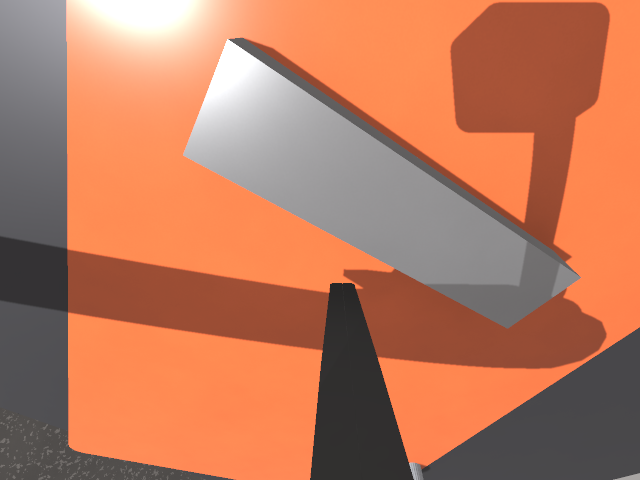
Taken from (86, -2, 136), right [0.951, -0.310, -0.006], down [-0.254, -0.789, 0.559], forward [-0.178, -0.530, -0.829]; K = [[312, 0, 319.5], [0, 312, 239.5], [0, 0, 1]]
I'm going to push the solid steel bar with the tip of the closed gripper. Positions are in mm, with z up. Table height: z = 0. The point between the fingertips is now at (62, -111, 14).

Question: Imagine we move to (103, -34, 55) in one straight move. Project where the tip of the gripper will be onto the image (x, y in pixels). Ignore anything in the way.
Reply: (421, 148)

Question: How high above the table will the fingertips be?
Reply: 55 mm

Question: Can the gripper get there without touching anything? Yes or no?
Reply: Yes

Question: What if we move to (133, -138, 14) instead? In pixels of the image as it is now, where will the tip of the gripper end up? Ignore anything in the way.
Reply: (485, 292)

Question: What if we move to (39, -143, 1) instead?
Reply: (319, 317)
